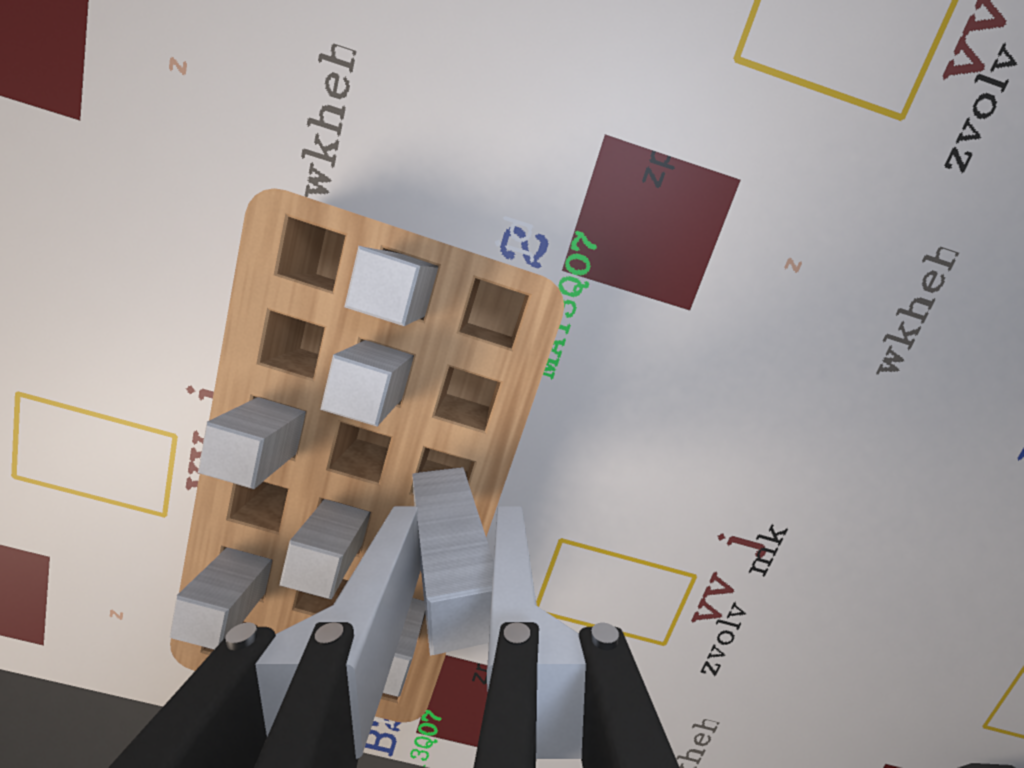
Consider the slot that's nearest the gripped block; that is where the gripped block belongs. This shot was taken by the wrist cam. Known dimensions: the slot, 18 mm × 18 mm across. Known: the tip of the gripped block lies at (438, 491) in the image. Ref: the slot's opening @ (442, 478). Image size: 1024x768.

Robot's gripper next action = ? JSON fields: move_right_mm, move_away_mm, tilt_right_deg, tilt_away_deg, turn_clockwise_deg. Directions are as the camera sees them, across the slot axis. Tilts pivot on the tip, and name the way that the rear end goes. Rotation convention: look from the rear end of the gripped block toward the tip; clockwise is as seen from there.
{"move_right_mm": -0.1, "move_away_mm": -1.1, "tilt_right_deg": -16, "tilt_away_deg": 0, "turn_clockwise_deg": 18}
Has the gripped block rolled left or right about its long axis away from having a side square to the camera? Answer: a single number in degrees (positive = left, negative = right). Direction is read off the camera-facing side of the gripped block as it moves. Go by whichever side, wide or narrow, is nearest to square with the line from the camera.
-8
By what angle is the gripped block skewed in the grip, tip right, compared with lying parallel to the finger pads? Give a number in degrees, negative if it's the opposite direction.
-15
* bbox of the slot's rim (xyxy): [411, 447, 474, 507]
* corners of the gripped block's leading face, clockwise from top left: (414, 474), (460, 468), (461, 507), (417, 513)
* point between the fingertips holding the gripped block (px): (458, 538)
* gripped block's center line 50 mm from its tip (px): (462, 605)
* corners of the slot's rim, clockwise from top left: (424, 447), (474, 462), (460, 507), (411, 493)
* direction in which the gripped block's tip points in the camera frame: [-0.26, -0.32, 0.91]
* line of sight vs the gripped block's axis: 32°
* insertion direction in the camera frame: [0.00, -0.23, 0.97]
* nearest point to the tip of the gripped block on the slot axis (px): (439, 488)
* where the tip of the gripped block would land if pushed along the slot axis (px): (442, 481)
